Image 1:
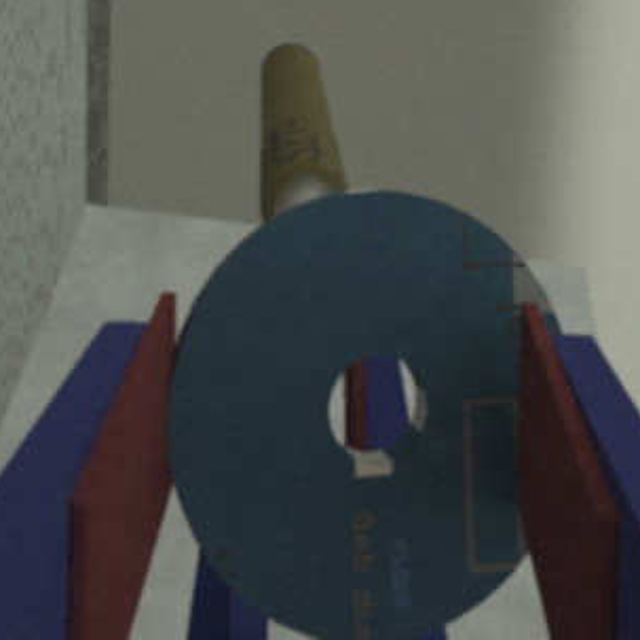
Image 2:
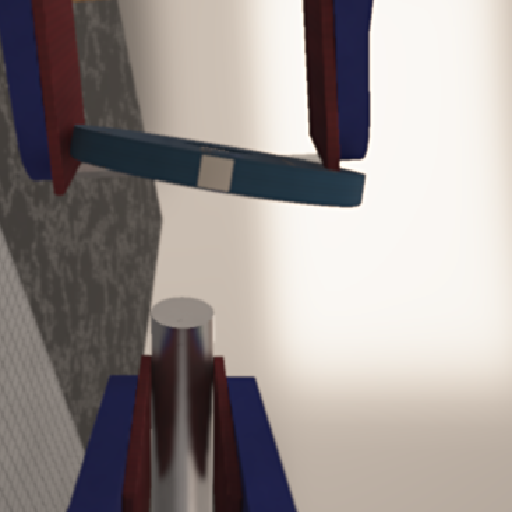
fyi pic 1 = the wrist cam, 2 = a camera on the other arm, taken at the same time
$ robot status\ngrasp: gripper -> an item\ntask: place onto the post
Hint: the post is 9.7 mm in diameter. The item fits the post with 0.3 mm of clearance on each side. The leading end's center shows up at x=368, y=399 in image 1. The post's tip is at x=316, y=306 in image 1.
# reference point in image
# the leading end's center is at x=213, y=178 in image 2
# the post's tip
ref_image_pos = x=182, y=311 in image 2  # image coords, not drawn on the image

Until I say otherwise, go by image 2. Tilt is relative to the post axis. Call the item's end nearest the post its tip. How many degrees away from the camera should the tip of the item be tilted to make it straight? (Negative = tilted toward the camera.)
14°
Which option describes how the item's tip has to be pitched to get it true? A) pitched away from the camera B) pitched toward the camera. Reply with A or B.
A
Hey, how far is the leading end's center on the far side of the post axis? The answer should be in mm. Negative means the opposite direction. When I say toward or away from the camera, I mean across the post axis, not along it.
-1
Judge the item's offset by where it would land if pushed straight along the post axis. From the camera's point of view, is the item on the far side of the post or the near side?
The near side
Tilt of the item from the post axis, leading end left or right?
left
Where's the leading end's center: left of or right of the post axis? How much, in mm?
5 mm right
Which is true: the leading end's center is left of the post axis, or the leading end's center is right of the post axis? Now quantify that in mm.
5 mm right
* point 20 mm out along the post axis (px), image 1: x=324, y=381
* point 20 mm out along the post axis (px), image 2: x=182, y=187
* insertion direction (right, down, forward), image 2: [0.00, 0.98, 0.19]
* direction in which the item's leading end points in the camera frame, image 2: [-0.16, 0.99, -0.04]
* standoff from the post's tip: 22 mm
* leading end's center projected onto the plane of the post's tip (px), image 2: x=211, y=316
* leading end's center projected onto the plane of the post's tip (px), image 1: x=352, y=315
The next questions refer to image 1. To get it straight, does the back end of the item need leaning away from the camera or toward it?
Away from the camera
